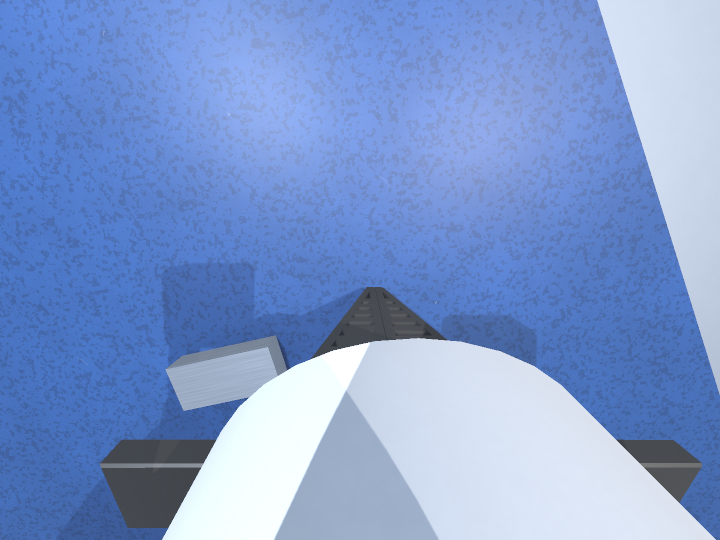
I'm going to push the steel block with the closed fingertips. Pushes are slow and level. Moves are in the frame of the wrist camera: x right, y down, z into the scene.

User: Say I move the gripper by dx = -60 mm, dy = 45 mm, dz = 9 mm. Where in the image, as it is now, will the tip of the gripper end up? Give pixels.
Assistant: (273, 373)

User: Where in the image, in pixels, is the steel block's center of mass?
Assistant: (230, 372)

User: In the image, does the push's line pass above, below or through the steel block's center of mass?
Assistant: Below it

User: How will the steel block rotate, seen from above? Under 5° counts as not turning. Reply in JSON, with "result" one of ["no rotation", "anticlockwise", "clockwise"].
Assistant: {"result": "clockwise"}
